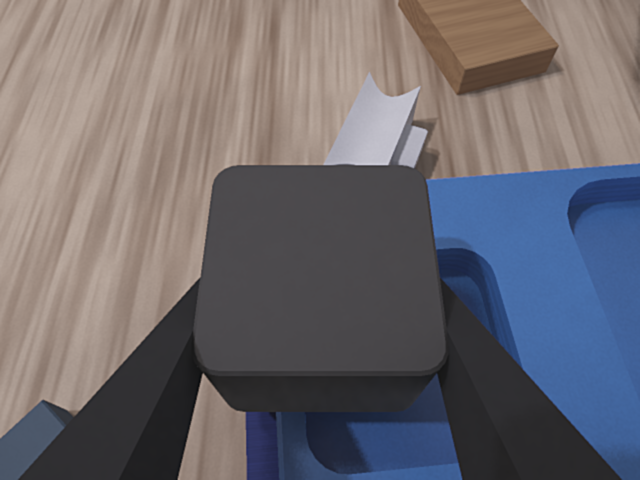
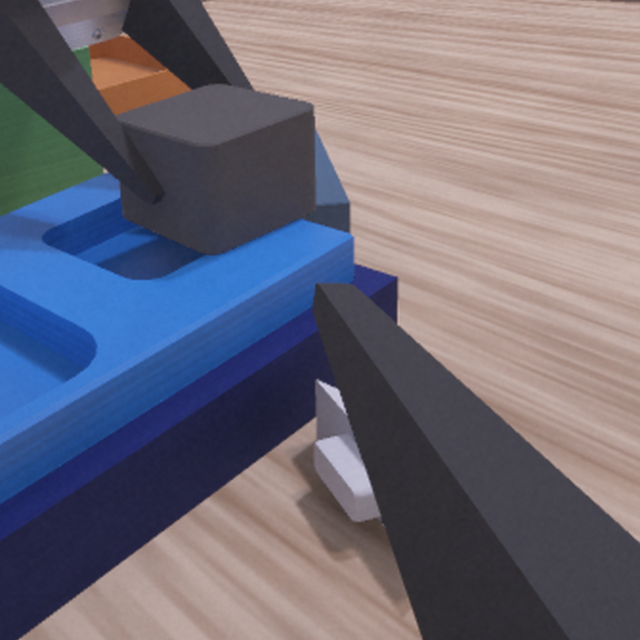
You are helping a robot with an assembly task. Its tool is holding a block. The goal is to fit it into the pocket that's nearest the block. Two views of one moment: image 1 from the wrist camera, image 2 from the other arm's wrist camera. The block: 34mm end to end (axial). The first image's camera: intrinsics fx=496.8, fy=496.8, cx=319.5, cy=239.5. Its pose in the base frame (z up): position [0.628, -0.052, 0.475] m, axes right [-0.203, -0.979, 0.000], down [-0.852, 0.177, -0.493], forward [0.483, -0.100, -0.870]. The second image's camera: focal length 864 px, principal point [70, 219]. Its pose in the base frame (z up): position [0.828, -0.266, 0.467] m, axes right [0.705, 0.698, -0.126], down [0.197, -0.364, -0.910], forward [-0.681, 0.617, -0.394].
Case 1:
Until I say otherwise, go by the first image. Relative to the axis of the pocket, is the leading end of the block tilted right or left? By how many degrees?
0°

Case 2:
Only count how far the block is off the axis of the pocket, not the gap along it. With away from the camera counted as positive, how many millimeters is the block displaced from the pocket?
1.9 mm

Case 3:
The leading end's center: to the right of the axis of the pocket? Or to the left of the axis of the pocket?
Left

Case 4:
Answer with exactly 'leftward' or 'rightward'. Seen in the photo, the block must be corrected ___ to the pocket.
rightward

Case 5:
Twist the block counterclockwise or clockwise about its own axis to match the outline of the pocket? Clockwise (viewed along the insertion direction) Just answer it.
Counterclockwise
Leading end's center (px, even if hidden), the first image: [320, 318]
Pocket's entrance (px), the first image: [408, 348]
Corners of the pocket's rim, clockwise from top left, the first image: [292, 261], [486, 245], [548, 453], [309, 478]
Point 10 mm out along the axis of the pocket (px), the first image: [414, 335]
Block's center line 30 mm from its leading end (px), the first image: [320, 266]
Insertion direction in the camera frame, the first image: [0.00, 0.49, 0.87]
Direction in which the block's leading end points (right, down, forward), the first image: [0.00, 0.49, 0.87]
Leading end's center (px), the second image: [217, 213]
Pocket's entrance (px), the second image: [148, 229]
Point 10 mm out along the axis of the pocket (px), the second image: [145, 200]
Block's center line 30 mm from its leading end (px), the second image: [211, 124]
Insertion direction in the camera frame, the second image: [0.13, 0.91, 0.39]
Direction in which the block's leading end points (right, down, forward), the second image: [0.13, 0.91, 0.39]
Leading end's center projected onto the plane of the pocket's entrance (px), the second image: [217, 213]
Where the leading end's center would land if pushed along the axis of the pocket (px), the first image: [320, 318]
